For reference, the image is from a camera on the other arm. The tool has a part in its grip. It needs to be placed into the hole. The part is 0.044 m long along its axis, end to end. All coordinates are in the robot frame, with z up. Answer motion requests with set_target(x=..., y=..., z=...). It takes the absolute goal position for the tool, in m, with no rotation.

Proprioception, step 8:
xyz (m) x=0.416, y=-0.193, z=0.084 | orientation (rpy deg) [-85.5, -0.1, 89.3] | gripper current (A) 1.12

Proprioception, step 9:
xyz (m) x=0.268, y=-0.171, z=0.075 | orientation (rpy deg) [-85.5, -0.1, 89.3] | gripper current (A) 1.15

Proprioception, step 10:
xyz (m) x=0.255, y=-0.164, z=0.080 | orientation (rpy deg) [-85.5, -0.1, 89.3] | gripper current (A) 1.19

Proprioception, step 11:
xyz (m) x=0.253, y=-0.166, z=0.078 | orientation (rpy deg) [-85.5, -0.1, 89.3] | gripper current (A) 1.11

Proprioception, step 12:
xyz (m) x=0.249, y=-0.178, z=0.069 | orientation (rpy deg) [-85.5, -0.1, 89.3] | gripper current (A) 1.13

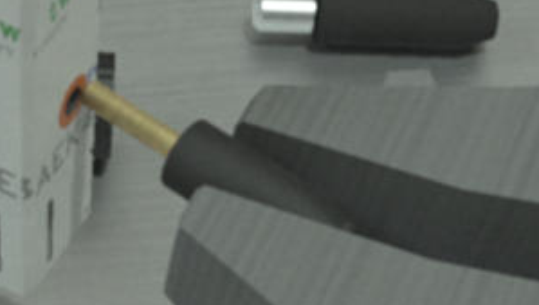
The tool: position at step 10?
x=0.255, y=-0.164, z=0.080
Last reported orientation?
[-85.5, -0.1, 89.3]
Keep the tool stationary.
set_target(x=0.249, y=-0.178, z=0.069)
